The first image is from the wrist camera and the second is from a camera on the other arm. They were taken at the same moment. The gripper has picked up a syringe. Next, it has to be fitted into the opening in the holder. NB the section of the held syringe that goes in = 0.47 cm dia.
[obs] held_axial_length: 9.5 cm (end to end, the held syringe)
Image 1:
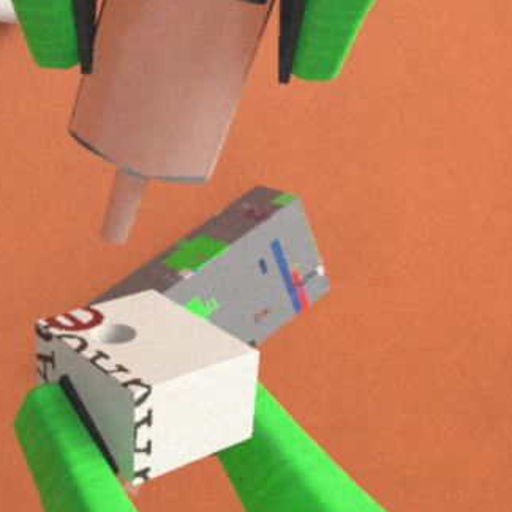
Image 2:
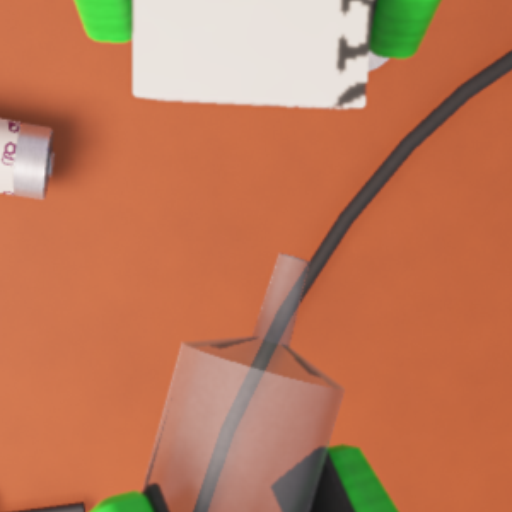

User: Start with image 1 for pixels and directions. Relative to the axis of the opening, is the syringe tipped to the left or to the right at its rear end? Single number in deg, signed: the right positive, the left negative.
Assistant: 16.6
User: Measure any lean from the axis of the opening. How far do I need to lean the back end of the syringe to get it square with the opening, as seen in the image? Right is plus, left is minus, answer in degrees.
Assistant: -16.6°
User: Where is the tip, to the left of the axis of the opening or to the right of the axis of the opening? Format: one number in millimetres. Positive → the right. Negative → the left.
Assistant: -0.2
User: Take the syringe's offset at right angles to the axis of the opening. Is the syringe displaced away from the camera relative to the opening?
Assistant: No
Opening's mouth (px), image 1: [113, 333]
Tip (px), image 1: [112, 238]
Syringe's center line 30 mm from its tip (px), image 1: [179, 28]
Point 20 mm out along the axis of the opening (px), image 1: [114, 211]
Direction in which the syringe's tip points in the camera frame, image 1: [-0.33, 0.81, 0.48]
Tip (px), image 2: [294, 257]
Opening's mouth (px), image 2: [281, 105]
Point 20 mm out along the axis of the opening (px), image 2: [273, 274]
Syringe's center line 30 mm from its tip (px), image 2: [227, 493]
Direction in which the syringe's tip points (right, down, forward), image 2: [0.27, -0.95, -0.12]
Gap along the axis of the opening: 17.4 mm
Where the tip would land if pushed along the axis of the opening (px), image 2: [303, 105]
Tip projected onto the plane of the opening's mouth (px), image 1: [112, 344]
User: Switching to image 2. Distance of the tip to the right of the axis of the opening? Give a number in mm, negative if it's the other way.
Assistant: 2.5
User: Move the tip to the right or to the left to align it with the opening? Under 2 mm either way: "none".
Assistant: Left
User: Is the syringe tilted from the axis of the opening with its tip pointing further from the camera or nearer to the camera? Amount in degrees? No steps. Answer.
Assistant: Further, 10.6 deg
